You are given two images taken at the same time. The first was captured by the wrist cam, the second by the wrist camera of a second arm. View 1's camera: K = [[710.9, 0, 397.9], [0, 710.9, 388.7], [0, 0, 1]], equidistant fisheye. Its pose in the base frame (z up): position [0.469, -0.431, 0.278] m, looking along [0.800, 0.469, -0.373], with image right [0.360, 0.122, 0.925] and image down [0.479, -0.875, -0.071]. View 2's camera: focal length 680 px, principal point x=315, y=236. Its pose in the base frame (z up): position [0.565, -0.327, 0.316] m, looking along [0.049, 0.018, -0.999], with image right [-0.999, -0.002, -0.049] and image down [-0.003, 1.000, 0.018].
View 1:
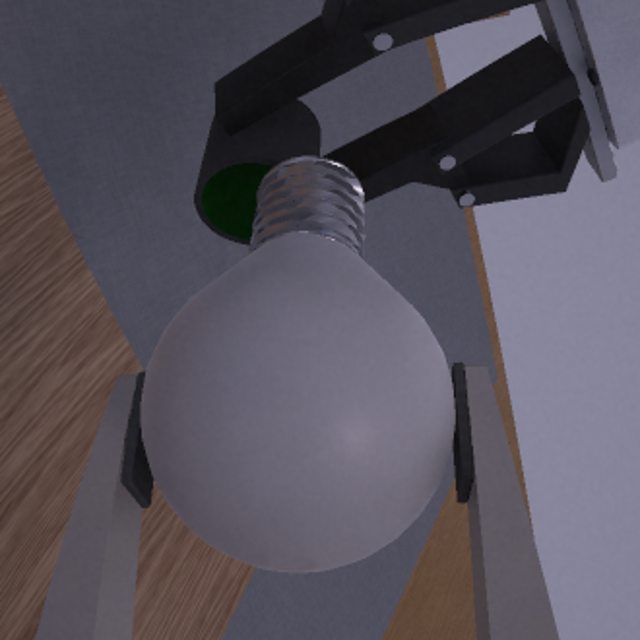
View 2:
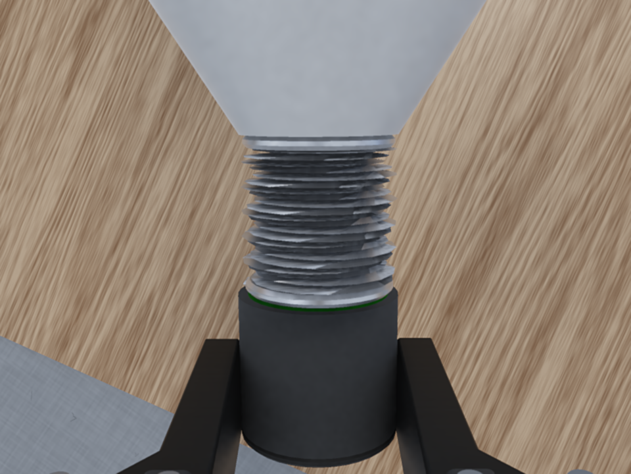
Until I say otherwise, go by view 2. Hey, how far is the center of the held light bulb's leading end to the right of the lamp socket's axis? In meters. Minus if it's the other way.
0.000

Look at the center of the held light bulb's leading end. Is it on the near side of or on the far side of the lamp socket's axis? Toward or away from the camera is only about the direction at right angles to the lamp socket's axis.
Near side

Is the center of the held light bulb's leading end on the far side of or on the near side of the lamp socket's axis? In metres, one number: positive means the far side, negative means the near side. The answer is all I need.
-0.017

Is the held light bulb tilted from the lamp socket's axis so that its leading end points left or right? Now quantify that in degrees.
0°
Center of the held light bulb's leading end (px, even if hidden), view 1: x=311, y=194
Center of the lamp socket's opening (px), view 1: x=254, y=203
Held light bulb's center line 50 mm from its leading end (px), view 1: x=300, y=369
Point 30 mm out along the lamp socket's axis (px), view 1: x=242, y=295
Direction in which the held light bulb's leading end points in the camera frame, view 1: [-0.03, -0.85, 0.52]
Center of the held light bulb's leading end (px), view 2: x=319, y=288
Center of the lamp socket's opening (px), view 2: x=318, y=291
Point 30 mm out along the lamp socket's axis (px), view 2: x=317, y=136
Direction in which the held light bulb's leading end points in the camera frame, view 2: [0.01, 0.98, 0.18]
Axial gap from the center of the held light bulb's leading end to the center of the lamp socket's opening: 0.005 m
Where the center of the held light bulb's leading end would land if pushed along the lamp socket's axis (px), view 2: x=319, y=316
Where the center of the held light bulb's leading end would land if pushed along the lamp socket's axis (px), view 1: x=312, y=180

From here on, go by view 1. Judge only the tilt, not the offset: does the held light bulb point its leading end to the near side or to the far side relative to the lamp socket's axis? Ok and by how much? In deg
0°
